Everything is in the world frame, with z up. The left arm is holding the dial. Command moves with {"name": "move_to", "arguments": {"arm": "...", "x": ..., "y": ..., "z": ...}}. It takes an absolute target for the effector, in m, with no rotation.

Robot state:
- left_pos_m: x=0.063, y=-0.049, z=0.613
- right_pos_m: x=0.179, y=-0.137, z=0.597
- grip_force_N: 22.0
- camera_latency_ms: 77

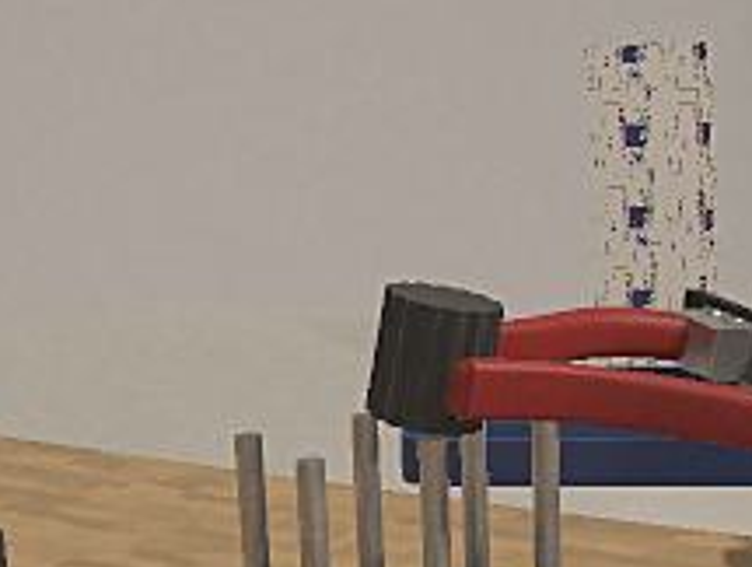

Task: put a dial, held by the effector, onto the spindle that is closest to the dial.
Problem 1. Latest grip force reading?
22.0 N
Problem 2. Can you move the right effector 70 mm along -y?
{"name": "move_to", "arguments": {"arm": "right", "x": 0.179, "y": -0.207, "z": 0.597}}
